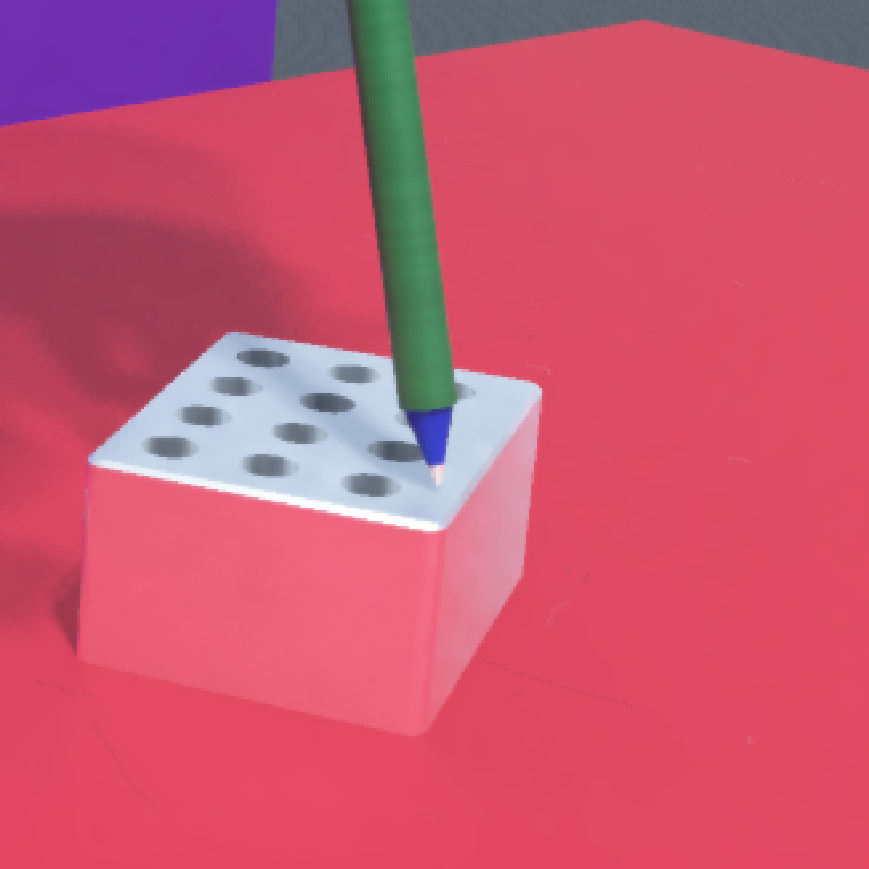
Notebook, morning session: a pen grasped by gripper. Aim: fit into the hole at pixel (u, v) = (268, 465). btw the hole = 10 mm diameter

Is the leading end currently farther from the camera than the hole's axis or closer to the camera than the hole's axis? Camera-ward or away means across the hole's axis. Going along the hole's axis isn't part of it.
closer
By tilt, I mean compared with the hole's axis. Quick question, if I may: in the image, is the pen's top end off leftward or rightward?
It is off 12° leftward.
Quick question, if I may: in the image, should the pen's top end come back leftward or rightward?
It should come back 12° rightward.
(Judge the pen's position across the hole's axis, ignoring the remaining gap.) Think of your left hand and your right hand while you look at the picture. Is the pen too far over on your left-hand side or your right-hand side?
It's too far over on the right-hand side.
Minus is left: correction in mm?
-27 mm
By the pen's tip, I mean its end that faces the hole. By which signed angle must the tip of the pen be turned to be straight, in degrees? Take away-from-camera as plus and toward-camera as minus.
+10°
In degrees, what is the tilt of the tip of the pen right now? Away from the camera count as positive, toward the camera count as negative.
-10°
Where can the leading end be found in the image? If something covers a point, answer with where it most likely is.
(438, 483)
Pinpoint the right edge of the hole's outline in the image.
(298, 468)
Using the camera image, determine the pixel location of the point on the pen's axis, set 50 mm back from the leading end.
(399, 179)
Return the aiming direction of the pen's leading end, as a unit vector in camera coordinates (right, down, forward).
[0.15, 0.98, 0.10]
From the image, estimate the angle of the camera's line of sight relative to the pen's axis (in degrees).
79 degrees
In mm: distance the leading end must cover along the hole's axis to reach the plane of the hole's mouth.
2 mm
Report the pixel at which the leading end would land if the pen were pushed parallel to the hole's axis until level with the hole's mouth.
(437, 492)
